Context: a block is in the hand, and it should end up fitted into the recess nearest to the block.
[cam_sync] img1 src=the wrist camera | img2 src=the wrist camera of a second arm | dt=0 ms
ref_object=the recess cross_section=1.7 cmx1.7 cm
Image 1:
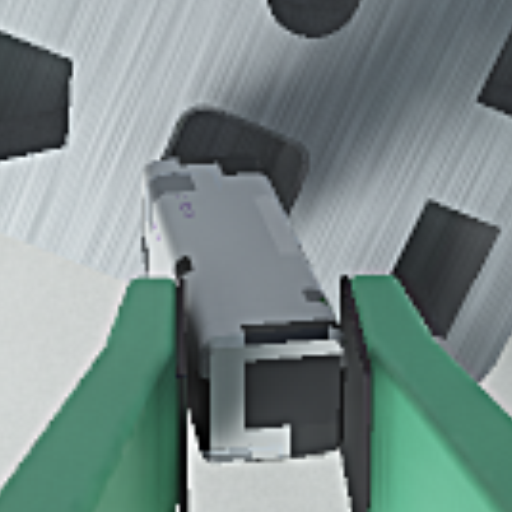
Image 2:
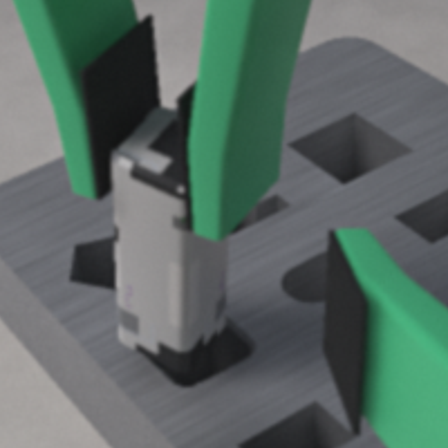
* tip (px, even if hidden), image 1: (200, 210)
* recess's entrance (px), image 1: (225, 185)
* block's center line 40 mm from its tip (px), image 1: (257, 356)
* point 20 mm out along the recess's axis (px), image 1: (229, 237)
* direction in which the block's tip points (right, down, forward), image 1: [-0.15, -0.41, 0.90]
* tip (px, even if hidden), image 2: (172, 332)
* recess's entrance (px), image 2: (194, 343)
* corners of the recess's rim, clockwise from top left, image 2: (134, 338), (205, 301), (257, 348), (183, 388)
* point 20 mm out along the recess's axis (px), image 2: (188, 264)
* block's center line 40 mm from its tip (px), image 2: (173, 186)
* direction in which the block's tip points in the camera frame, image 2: [0.04, 0.70, 0.71]
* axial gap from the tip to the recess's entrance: 3.2 mm
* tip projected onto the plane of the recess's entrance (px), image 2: (173, 344)
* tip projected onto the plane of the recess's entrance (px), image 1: (200, 202)
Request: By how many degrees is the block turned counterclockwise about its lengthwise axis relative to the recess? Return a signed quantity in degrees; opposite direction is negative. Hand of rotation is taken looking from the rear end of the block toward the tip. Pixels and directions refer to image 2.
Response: 24
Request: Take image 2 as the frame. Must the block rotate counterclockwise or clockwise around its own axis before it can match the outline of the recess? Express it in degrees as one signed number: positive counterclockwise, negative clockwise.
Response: -24
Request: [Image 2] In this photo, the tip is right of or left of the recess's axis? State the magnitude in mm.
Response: left, 4.1 mm
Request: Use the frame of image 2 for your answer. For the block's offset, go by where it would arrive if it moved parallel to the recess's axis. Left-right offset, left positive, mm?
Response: 4.1 mm
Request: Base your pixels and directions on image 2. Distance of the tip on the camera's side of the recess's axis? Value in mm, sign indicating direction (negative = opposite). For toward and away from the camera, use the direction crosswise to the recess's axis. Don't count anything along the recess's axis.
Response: -0.2
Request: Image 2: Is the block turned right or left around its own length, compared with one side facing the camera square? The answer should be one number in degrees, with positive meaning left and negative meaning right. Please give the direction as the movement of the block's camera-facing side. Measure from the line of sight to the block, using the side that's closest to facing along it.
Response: 32
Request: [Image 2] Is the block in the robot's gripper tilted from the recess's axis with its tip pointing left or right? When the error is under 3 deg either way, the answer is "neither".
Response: left
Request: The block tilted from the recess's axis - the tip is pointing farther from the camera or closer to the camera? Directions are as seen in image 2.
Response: farther
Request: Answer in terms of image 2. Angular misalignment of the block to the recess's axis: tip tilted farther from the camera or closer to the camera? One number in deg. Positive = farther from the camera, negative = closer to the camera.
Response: 9
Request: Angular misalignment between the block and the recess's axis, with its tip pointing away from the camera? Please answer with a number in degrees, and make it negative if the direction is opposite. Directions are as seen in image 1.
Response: -6
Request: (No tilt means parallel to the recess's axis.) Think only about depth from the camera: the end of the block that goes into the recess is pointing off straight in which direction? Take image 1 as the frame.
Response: Toward the camera
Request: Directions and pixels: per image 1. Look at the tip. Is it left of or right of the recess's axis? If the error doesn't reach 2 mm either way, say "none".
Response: left
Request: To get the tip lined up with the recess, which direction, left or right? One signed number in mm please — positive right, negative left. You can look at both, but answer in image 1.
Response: 3.5
